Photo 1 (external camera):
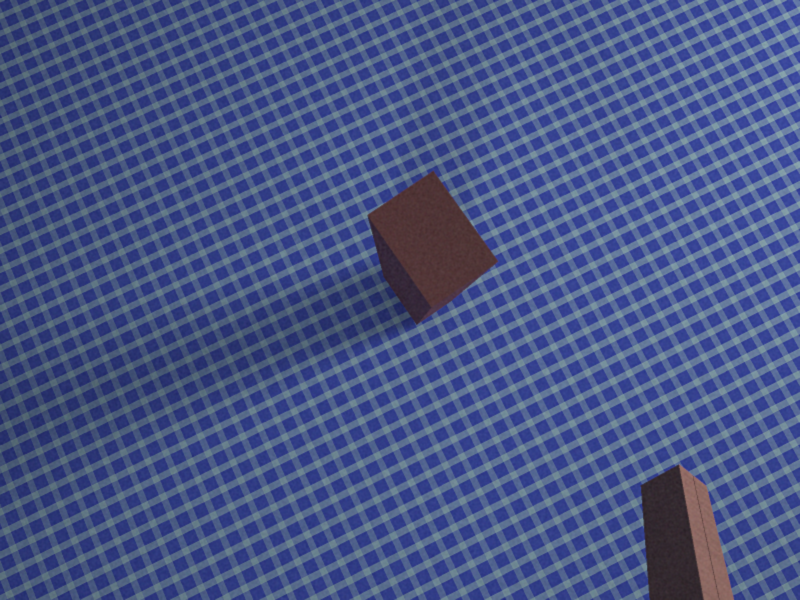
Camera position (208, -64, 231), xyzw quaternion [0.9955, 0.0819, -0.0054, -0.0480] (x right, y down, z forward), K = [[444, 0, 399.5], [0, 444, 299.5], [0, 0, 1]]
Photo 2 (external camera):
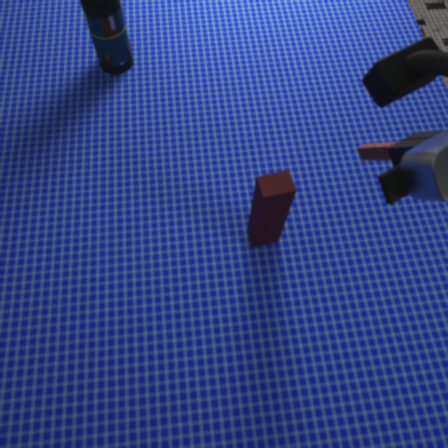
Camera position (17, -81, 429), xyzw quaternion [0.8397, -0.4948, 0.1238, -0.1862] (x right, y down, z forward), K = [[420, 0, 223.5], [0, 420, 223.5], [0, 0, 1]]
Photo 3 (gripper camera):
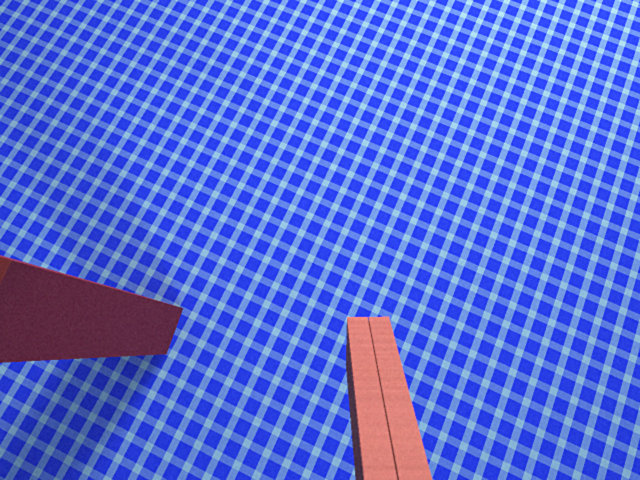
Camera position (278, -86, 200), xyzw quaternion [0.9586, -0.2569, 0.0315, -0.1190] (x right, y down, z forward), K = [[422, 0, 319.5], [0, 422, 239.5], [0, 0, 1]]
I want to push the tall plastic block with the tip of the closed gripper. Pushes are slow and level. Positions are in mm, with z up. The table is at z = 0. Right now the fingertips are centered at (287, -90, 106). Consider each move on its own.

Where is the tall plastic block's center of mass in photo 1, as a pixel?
(422, 271)

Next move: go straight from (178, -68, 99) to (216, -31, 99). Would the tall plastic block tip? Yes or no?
Yes

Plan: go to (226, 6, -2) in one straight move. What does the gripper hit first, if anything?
The tall plastic block

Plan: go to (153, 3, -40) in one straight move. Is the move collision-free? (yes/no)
no
